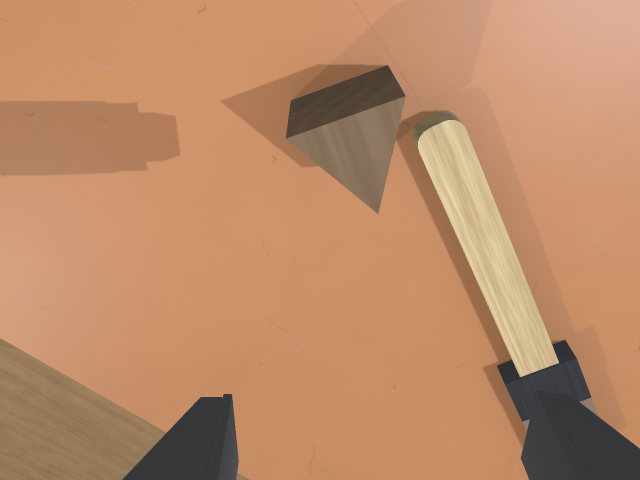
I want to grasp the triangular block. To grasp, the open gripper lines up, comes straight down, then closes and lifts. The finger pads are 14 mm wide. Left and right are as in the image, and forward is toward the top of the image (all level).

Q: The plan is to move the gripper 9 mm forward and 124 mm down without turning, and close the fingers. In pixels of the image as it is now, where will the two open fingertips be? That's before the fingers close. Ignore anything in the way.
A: [276, 124] and [408, 124]

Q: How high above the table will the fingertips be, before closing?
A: 22 mm

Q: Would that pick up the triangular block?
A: Yes.
